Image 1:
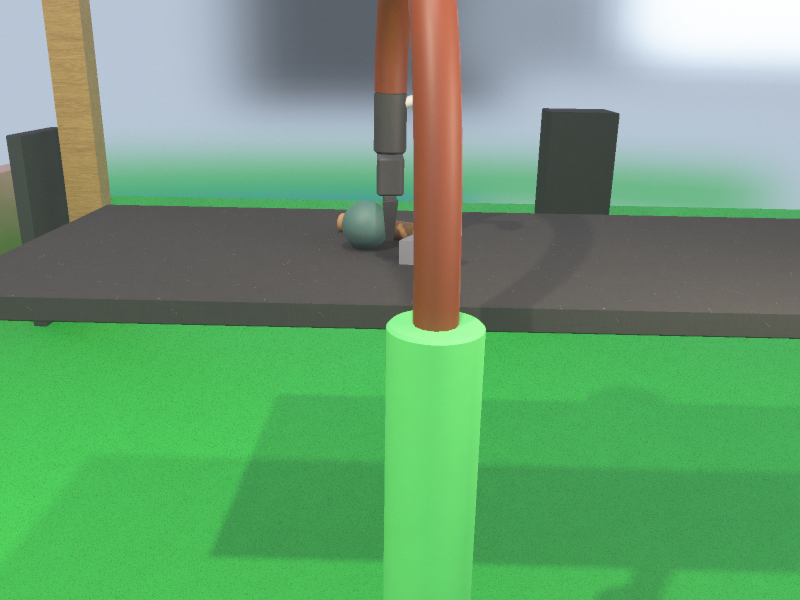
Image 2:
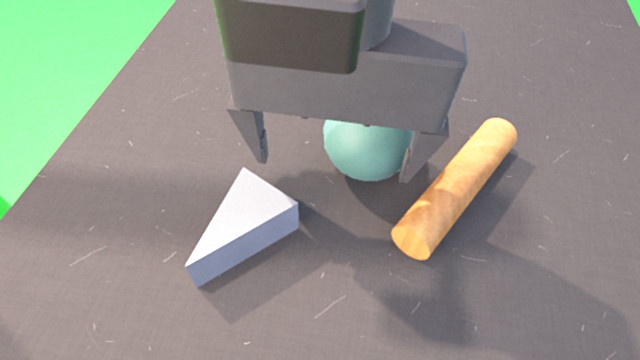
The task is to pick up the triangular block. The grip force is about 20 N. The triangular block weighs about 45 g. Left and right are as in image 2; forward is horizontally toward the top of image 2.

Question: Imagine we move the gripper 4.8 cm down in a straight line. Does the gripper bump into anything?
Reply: Yes
